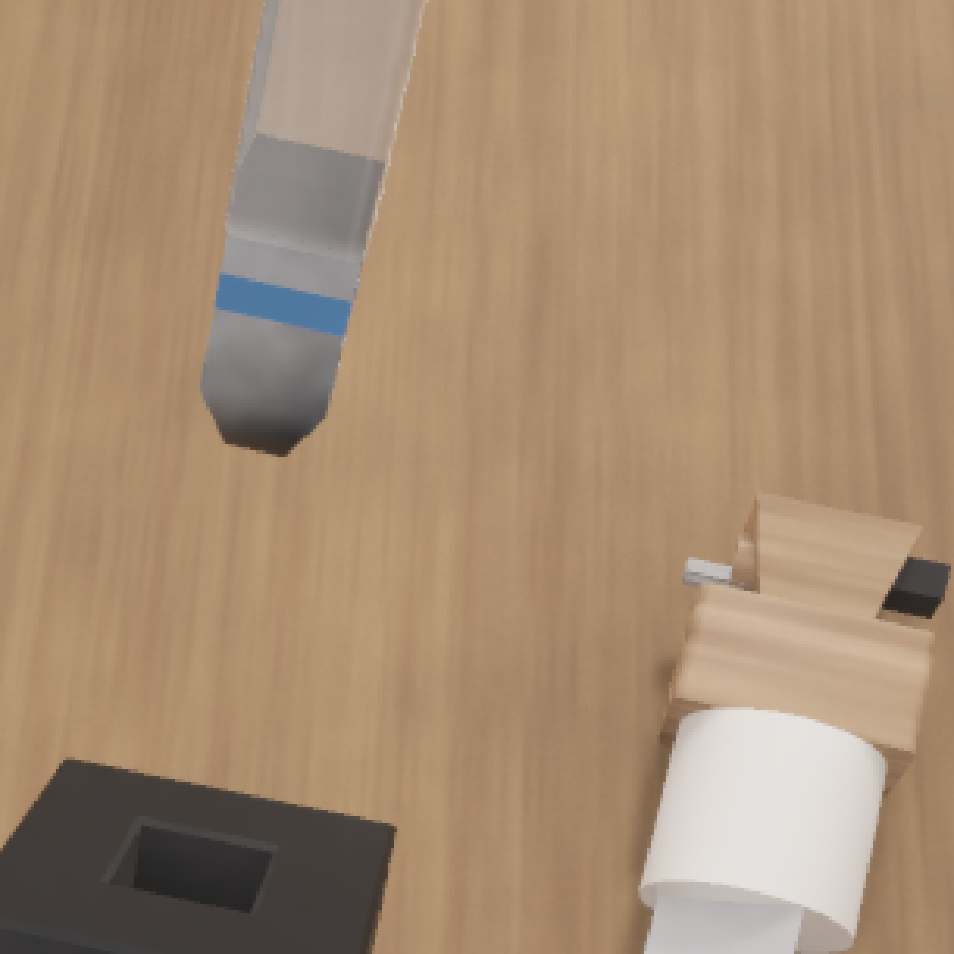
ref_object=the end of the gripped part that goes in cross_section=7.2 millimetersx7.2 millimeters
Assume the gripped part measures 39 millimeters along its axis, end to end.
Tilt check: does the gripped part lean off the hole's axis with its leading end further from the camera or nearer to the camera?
Further
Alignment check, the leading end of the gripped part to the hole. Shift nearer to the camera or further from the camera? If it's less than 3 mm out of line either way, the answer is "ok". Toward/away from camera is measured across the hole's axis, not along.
Nearer
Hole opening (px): (194, 863)
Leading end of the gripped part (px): (258, 438)
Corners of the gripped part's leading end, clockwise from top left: (233, 420), (291, 433), (284, 457), (224, 443)
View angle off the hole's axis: 62°
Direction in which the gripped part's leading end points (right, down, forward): [-0.17, 0.81, 0.56]
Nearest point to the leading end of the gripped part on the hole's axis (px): (247, 486)
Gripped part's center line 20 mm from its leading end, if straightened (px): (310, 72)
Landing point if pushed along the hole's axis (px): (209, 786)
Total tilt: 10°
